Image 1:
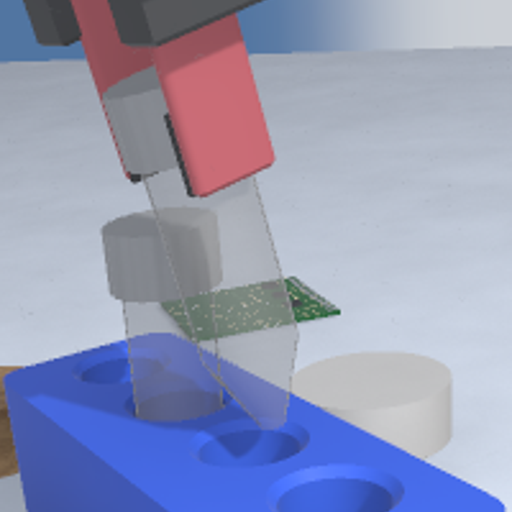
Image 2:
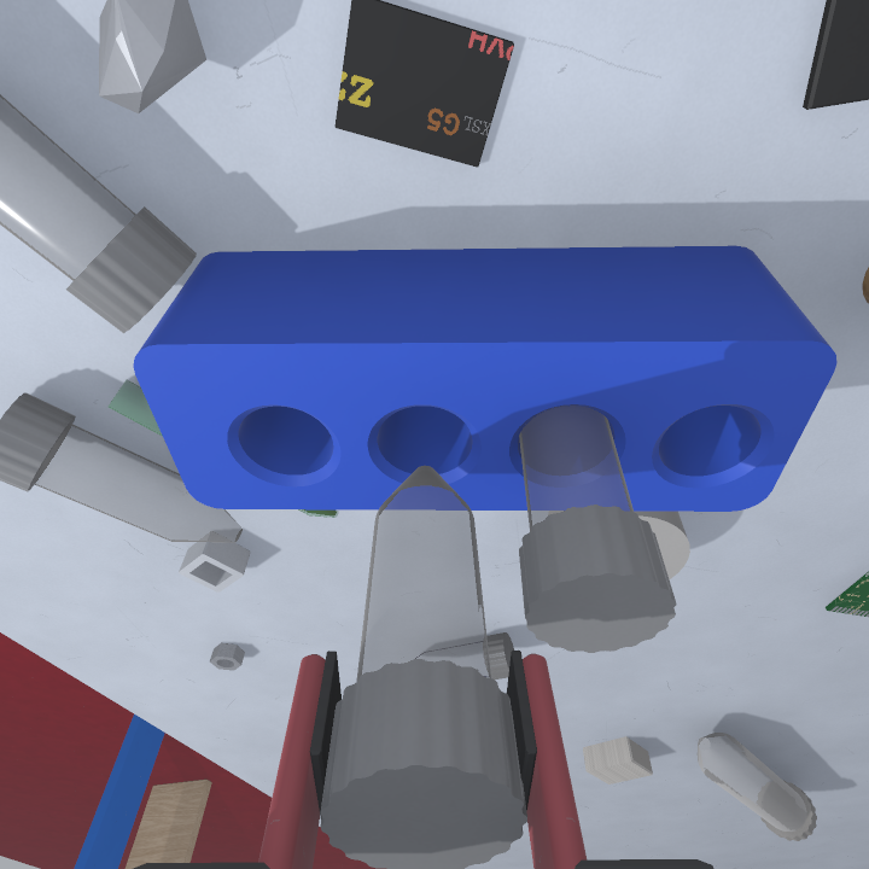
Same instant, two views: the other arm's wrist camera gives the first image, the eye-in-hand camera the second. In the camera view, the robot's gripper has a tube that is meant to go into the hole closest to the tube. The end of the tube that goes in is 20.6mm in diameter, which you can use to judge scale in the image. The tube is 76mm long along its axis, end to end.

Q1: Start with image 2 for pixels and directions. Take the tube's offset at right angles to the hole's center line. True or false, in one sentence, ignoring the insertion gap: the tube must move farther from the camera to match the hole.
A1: False, it must not move farther from the camera.
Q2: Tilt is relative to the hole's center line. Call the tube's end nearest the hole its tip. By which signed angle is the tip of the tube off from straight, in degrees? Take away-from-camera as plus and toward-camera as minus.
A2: +11°
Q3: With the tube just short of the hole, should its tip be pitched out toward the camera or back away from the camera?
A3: Out toward the camera
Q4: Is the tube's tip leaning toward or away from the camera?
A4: It's leaning away from the camera.
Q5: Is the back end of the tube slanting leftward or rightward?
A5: It slants rightward.
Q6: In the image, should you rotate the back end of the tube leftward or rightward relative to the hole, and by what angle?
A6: Leftward, 2°
